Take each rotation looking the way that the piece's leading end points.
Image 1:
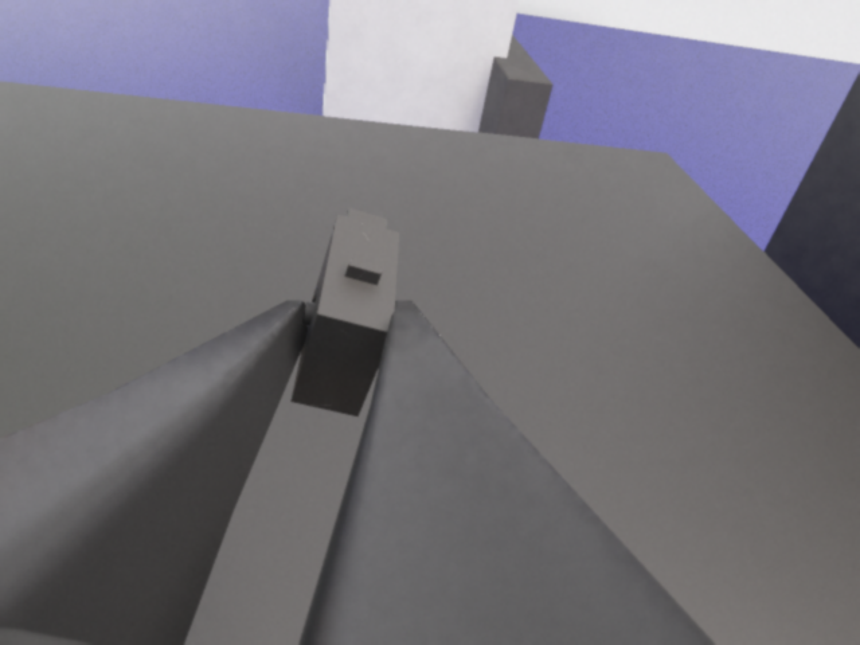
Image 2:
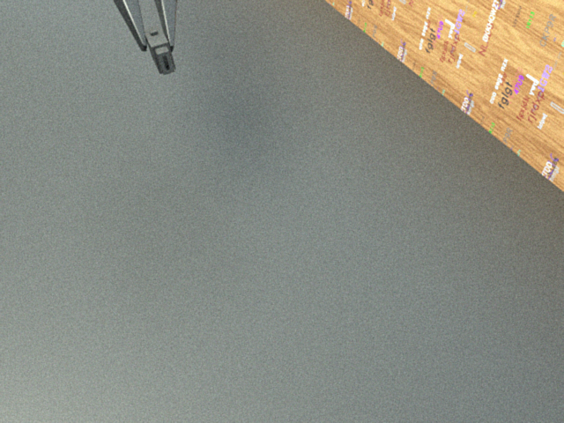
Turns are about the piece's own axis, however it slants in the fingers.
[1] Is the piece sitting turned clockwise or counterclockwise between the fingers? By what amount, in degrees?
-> Clockwise, 19°
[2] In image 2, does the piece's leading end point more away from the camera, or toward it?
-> Toward
